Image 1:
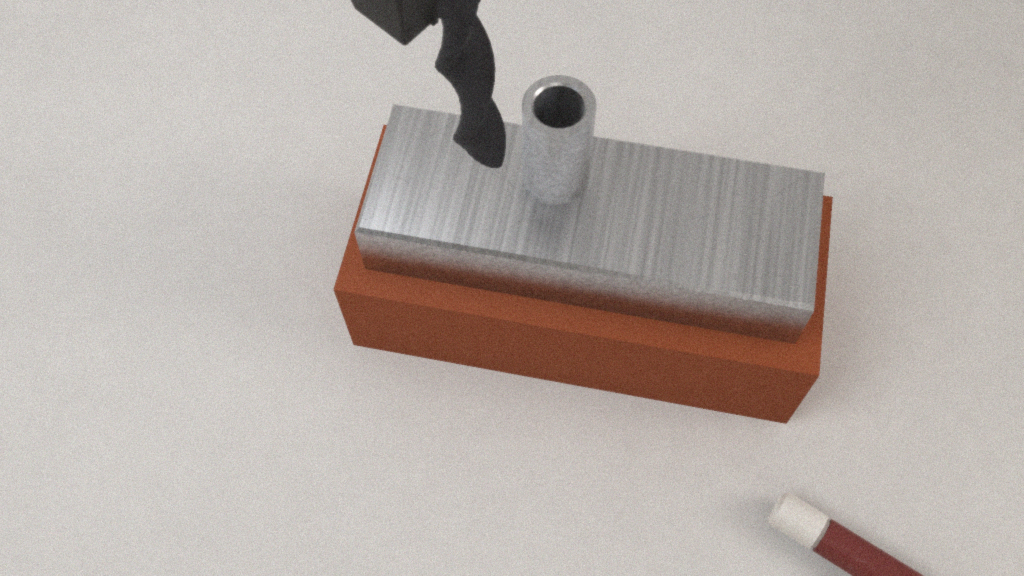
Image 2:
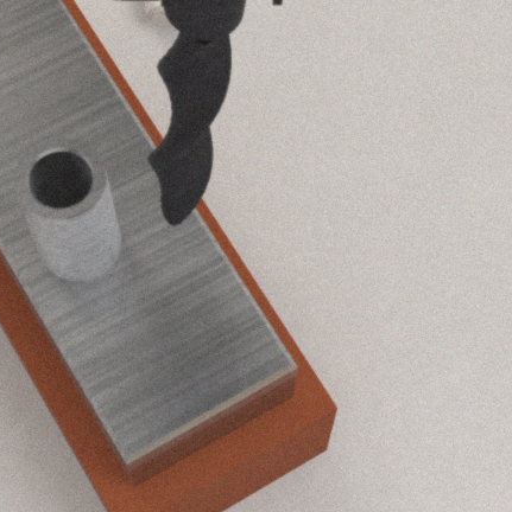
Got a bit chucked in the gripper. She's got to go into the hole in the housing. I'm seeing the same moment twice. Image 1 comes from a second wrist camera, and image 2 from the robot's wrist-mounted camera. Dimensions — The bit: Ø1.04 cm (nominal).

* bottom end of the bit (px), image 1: [482, 151]
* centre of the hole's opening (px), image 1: [559, 105]
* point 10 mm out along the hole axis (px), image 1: [560, 74]
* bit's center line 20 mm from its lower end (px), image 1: [472, 101]
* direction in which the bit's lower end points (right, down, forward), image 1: [0.07, 0.34, 0.94]
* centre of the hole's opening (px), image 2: [60, 178]
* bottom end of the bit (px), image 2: [174, 198]
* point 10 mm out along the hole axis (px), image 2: [52, 149]
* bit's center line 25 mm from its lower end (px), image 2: [186, 120]
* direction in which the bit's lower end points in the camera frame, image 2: [-0.17, 0.36, 0.92]
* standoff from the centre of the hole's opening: 0 mm
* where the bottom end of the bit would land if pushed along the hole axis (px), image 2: [174, 199]
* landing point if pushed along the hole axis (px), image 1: [482, 153]
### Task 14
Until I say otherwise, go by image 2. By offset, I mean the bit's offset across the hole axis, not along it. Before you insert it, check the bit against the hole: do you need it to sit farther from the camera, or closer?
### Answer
Farther
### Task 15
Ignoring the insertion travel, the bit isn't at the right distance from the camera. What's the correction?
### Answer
Move it farther from the camera.
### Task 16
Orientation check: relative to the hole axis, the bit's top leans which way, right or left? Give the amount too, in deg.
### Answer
7° right
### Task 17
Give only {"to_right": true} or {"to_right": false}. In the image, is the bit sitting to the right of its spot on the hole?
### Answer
{"to_right": true}
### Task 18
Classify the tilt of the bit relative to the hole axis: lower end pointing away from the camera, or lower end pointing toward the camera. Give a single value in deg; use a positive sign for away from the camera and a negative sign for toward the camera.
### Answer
0
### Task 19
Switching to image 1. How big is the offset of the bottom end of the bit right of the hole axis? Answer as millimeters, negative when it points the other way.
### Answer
-16
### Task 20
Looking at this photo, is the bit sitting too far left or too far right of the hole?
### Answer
It's sitting too far left.
